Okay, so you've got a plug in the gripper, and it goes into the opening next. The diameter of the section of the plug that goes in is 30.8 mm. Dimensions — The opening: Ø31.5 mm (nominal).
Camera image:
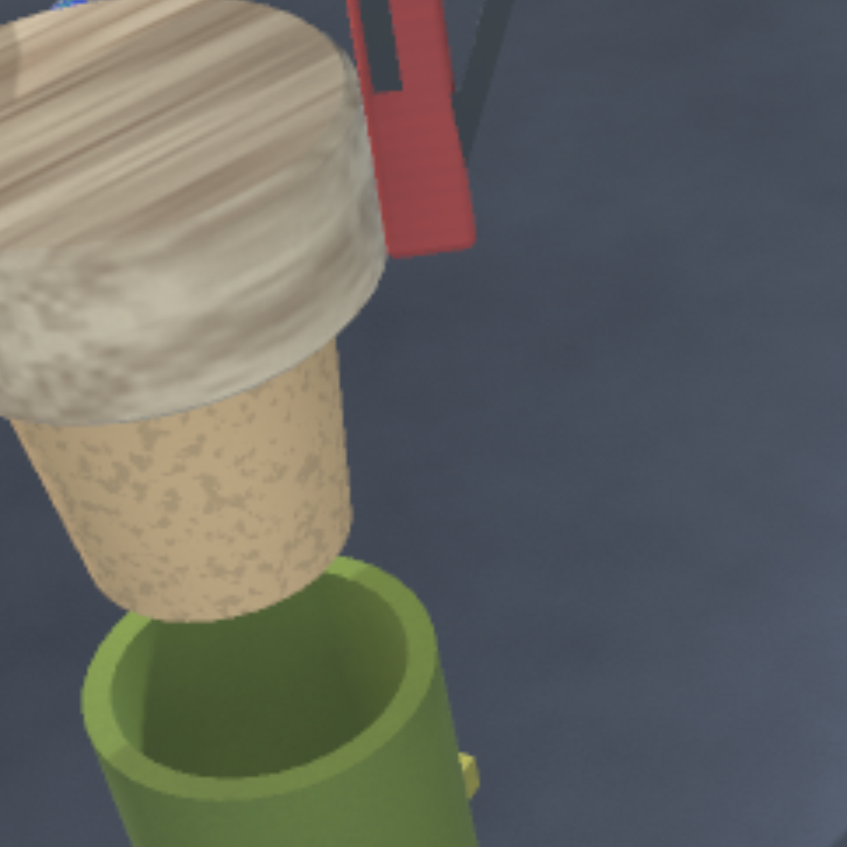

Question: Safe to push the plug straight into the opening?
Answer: Yes. It's lined up and straight, so push it straight in.
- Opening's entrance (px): [259, 668]
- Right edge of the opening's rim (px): [403, 628]
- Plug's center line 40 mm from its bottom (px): [112, 164]
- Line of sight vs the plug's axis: 52 degrees
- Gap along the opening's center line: 18.7 mm
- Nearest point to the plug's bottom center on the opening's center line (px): [219, 531]
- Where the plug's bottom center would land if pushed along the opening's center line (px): [260, 668]
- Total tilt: 0 degrees
